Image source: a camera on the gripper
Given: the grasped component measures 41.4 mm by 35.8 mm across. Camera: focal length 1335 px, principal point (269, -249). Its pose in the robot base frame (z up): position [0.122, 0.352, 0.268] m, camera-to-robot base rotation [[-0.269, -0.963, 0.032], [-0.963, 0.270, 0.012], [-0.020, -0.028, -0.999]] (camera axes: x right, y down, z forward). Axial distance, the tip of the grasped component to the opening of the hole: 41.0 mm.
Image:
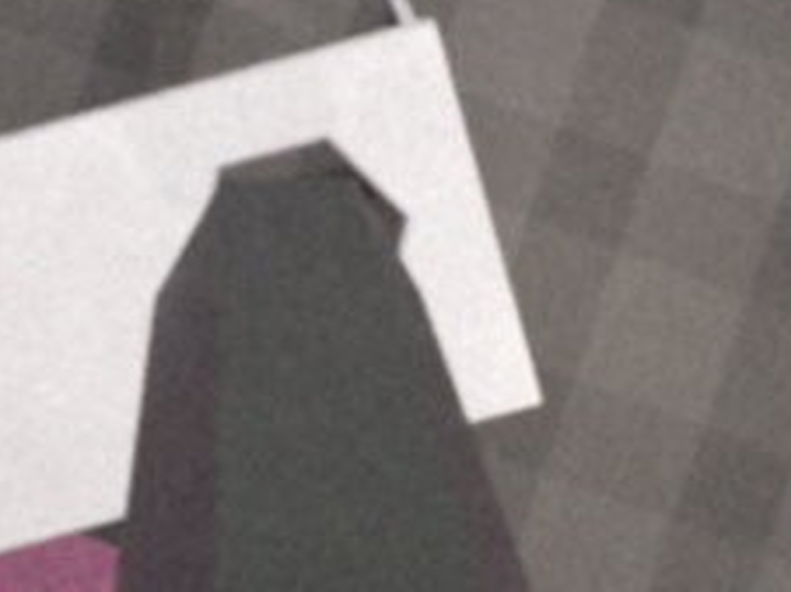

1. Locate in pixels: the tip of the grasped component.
(288, 294)

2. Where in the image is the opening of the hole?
(299, 250)

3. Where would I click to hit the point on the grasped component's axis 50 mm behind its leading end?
(308, 465)

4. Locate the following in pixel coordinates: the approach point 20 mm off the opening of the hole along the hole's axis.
(299, 291)

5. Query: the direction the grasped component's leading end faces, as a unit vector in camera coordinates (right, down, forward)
[-0.03, 0.01, 1.00]

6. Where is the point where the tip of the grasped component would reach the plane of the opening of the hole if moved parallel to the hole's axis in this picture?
(289, 210)

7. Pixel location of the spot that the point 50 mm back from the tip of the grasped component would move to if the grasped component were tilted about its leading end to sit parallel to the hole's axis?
(286, 457)

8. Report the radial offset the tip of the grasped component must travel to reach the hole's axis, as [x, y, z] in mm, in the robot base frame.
[-7.5, 0.2, 0.0]

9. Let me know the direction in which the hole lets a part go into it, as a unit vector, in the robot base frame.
[0.00, 0.00, -1.00]

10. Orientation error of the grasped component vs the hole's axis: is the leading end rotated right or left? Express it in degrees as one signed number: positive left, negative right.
3

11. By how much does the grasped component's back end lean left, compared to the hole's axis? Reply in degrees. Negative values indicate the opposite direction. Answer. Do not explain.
-3

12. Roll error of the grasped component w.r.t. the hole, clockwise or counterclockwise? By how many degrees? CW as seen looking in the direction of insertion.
clockwise, 15°

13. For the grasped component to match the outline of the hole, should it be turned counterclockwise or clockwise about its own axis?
counterclockwise

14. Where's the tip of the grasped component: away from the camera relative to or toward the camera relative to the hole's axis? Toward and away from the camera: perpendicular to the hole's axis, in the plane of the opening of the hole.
toward

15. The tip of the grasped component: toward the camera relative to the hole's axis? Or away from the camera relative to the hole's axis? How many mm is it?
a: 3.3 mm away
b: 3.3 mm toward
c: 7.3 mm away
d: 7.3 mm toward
d
